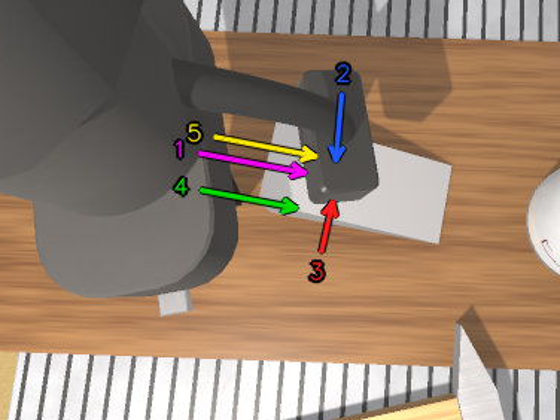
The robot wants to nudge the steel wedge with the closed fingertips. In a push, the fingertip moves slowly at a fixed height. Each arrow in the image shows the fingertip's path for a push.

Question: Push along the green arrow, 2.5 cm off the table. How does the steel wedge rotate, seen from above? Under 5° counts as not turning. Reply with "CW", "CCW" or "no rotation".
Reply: CCW
